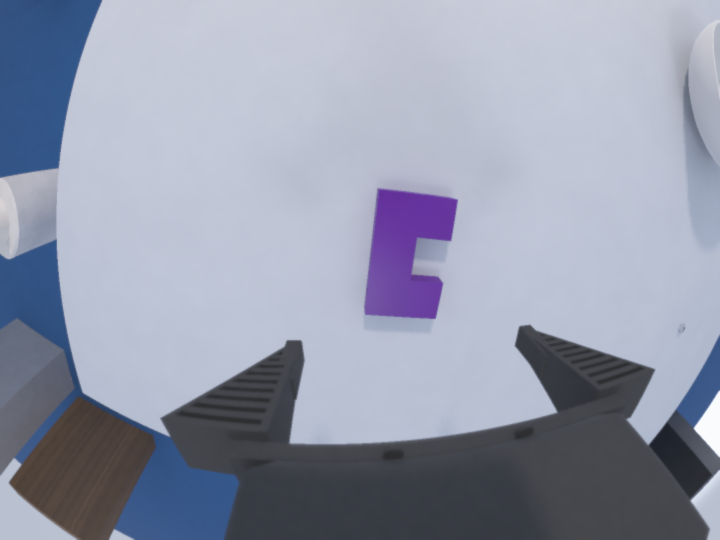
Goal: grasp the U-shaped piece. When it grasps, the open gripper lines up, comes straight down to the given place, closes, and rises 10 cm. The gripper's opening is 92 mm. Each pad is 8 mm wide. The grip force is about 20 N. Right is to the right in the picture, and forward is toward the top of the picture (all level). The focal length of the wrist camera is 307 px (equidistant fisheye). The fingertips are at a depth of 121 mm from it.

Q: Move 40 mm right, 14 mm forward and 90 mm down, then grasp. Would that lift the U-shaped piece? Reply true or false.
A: false

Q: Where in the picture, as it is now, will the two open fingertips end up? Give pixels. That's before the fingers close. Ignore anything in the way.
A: (381, 253) and (507, 250)

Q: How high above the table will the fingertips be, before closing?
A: 5 mm
